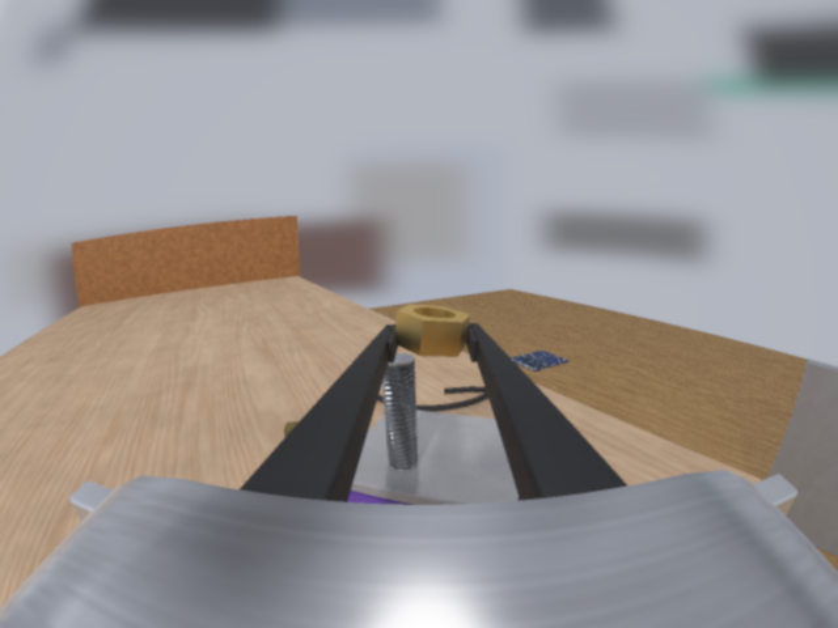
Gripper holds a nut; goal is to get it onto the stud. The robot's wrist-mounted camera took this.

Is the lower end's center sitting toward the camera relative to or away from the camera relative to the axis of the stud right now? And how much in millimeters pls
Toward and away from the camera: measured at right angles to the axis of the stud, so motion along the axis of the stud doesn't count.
toward, 19 mm
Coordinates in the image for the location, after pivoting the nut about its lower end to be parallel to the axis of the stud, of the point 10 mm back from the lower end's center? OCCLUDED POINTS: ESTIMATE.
[430, 321]
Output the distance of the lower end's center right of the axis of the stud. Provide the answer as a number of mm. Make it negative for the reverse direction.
+14
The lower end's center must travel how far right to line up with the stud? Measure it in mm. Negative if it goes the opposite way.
-14
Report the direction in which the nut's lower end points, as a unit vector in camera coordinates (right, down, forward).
[-0.11, 0.97, 0.23]
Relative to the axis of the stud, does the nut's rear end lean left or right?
right
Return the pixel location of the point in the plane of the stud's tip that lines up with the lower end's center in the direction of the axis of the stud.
[430, 373]
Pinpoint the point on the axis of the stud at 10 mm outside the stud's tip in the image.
[397, 337]
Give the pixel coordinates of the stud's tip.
[398, 358]
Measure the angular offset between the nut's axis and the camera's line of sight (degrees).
72°
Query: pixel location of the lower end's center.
[430, 345]
